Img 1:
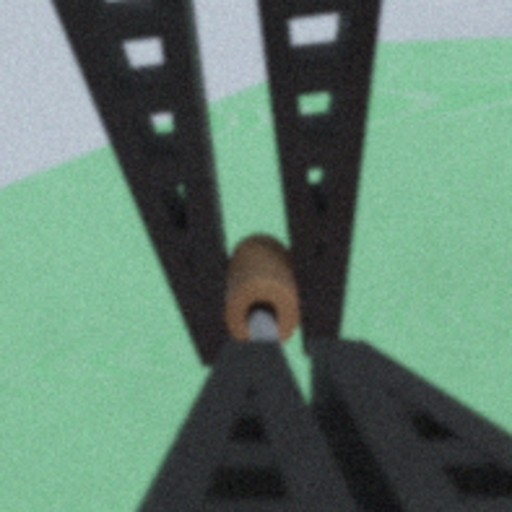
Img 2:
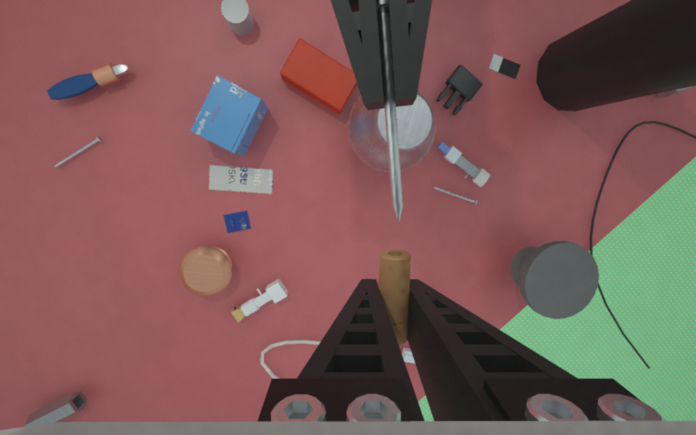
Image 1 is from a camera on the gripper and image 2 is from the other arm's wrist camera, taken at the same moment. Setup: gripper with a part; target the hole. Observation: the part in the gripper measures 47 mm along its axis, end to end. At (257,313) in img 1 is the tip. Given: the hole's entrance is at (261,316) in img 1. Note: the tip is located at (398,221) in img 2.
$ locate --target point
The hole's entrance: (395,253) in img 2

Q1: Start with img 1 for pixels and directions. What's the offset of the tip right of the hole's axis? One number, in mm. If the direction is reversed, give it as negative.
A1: -0.5
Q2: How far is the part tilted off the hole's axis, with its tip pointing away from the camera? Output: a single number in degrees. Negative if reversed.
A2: -1.4
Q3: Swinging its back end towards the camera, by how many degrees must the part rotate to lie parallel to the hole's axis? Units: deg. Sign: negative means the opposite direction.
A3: 1.4
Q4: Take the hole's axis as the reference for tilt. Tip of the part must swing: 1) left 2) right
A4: 2
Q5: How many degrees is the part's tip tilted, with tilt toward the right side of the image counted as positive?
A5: -5.9°
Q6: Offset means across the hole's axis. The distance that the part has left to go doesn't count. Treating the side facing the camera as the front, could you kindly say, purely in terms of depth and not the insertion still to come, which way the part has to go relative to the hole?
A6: Toward the back
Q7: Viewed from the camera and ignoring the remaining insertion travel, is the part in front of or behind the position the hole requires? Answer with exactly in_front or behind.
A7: in_front
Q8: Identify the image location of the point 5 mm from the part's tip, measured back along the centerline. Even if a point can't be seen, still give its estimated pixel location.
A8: (262,329)
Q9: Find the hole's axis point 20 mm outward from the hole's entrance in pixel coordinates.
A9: (263,378)
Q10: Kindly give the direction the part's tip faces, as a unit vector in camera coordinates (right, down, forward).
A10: [0.00, -0.14, 0.99]
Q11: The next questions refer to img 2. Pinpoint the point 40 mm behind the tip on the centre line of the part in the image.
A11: (385,39)
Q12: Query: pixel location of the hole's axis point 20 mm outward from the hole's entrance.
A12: (397,173)
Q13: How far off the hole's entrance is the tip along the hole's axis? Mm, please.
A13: 8.9 mm
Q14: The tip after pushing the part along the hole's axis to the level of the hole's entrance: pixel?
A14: (397,257)
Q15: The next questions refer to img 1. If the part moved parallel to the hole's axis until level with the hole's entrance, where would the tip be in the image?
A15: (256,290)
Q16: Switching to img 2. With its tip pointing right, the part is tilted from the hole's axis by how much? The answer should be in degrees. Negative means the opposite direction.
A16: 5.9
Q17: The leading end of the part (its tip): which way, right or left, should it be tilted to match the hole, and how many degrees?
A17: Left, 5.9°
